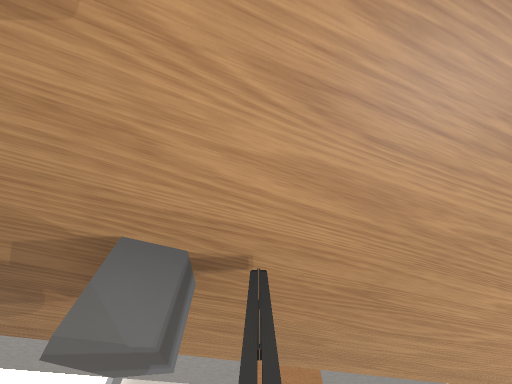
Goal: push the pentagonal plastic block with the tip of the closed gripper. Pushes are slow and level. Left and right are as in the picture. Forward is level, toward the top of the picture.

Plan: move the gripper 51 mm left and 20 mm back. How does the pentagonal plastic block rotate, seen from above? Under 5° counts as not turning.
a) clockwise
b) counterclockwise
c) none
a

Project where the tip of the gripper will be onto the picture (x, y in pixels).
(174, 294)

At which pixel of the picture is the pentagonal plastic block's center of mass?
(134, 306)
